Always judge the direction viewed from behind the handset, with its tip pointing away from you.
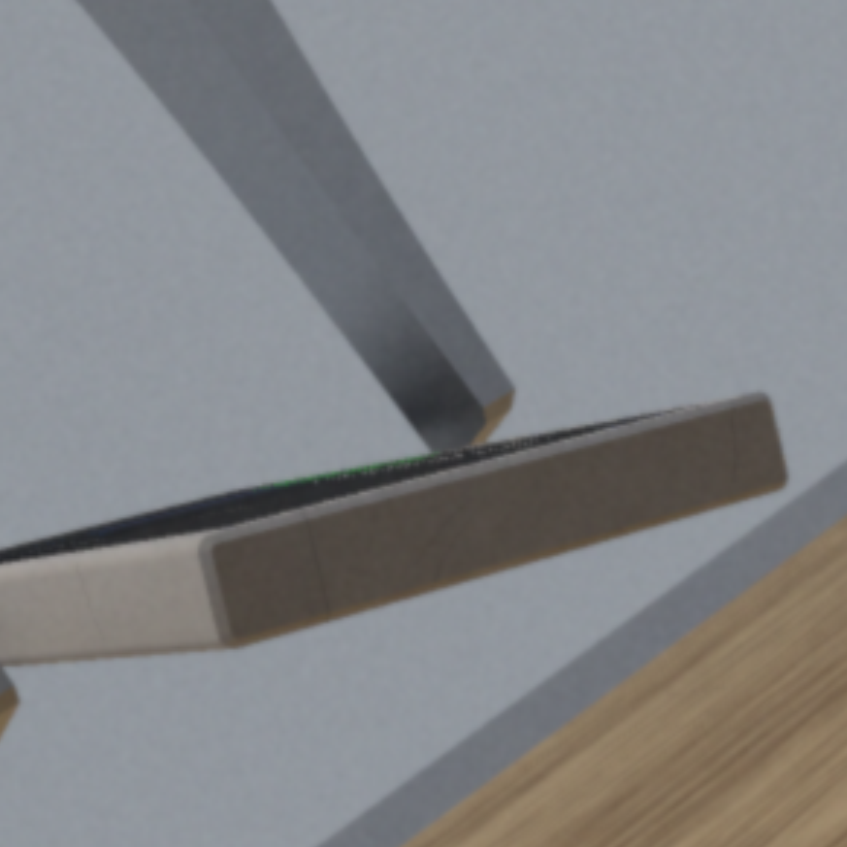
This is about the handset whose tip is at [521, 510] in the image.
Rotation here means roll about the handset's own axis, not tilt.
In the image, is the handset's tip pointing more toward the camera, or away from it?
toward

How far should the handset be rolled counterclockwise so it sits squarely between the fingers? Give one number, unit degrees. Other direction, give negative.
-14.5
